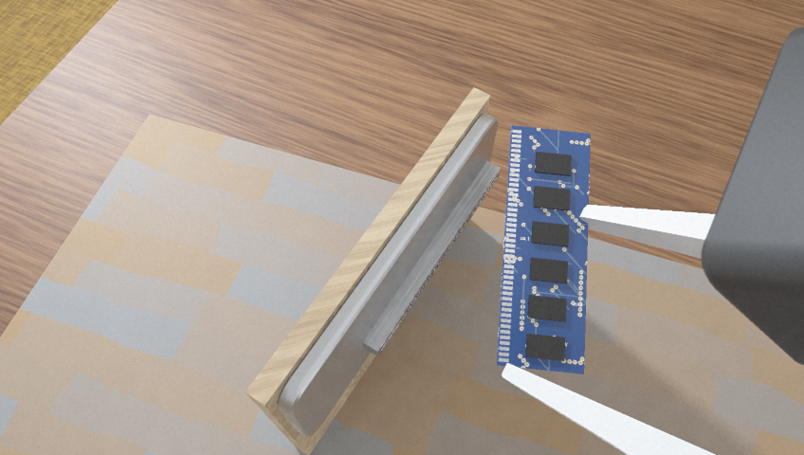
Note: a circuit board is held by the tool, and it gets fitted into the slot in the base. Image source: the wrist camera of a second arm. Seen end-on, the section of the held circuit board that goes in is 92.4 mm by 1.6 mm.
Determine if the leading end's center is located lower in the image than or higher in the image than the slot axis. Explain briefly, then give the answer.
Leading end at x=504, y=239, slot at x=443, y=256
Gap along the axis ≈ 20.1 mm
Pushed straight in, it lands at x=457, y=214
Its miss has a component of 43.0 px up in the image
Scale that way ≈ 2.52 px/mm
Offset = 43.0 / 2.52 = 17.1 mm
Answer: higher

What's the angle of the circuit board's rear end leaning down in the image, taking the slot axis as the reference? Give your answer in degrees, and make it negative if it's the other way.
-23

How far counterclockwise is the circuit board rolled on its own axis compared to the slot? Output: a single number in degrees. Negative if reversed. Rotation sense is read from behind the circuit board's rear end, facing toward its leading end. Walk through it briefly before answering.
Across its leading end, its midline runs from x=497, y=358 to x=511, y=131
Matched to the slot, that would run from x=502, y=353 to x=505, y=143
So it's rolled about 13° counterclockwise
Answer: 13

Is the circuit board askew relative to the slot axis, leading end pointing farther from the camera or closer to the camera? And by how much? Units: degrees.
16° closer

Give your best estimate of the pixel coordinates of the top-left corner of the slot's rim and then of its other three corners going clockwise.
x=495, y=177, x=495, y=180, x=384, y=346, x=384, y=344

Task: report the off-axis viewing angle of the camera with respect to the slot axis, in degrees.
80

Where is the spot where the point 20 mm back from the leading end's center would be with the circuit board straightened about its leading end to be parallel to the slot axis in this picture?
x=552, y=265
